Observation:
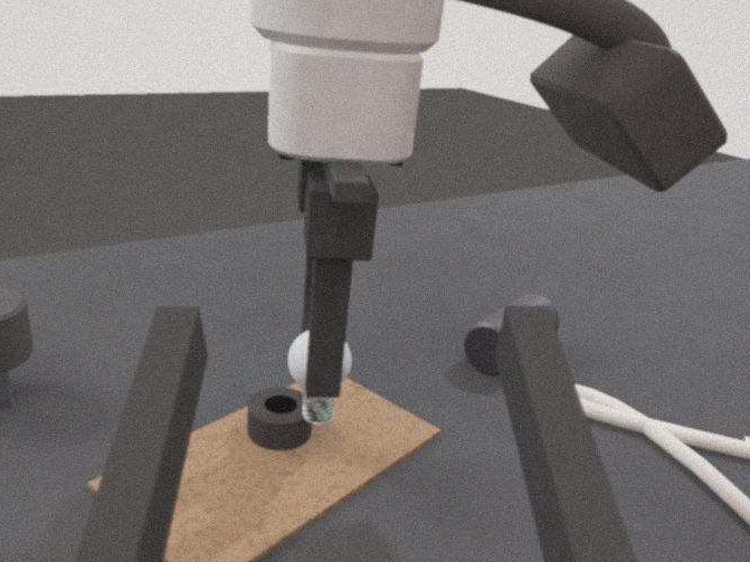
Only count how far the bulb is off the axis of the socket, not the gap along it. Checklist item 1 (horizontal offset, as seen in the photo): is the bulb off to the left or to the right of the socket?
Right

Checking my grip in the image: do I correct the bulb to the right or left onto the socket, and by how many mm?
Left, 14.9 mm

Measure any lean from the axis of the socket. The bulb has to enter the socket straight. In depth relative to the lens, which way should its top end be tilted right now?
Away from the lens

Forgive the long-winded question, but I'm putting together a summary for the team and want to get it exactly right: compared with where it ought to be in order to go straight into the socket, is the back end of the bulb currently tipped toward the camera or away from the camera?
Toward

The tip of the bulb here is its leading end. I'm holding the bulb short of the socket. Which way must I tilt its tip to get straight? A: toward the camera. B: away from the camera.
A

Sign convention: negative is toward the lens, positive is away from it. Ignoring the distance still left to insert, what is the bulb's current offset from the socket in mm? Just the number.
-9.0
